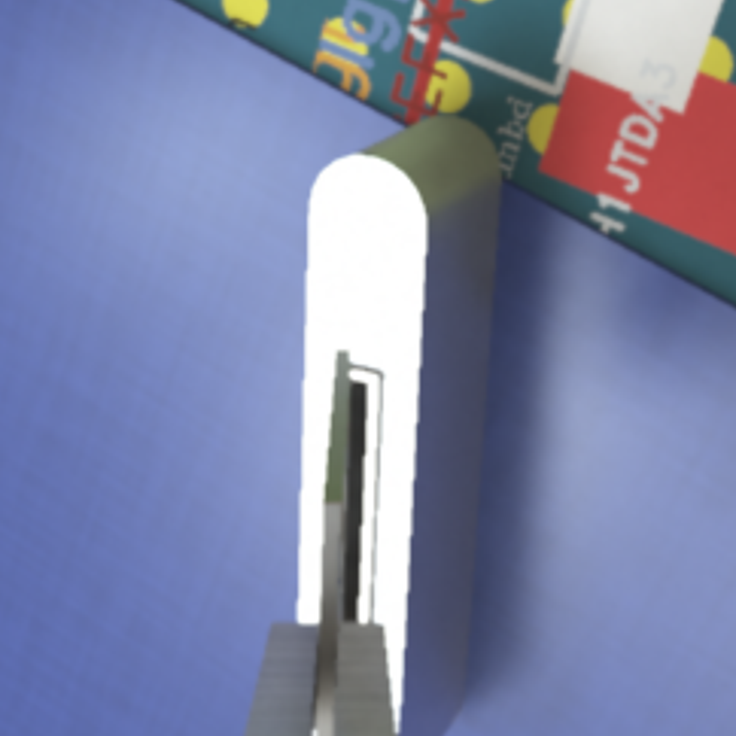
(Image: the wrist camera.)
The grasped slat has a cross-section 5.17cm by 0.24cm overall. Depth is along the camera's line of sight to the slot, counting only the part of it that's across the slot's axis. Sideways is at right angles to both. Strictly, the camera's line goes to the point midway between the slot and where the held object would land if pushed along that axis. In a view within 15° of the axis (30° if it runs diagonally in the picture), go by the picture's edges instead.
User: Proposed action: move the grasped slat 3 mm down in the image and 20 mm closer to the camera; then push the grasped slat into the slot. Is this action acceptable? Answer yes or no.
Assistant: No. That move goes the wrong way. Tilt the grasped slat's rear end 21° up in the image and 16° farther from the camera, pivoting on its leading end. Shift the grasped slat 3 mm down in the image and 20 mm farther from the camera. Then push it straight in.
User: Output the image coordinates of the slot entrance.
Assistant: (350, 525)
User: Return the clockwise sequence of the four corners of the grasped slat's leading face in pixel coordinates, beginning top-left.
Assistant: (334, 347), (351, 348), (340, 656), (324, 656)
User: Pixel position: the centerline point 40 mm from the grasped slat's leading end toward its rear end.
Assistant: (326, 676)
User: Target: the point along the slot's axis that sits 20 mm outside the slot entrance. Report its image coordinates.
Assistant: (291, 584)
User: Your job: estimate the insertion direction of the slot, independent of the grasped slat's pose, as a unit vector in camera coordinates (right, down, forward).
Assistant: [0.35, -0.27, 0.90]
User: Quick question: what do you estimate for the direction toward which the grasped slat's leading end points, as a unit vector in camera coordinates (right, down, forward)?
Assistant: [-0.09, -0.33, 0.94]
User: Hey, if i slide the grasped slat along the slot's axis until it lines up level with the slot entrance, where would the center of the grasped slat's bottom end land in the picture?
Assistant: (406, 443)
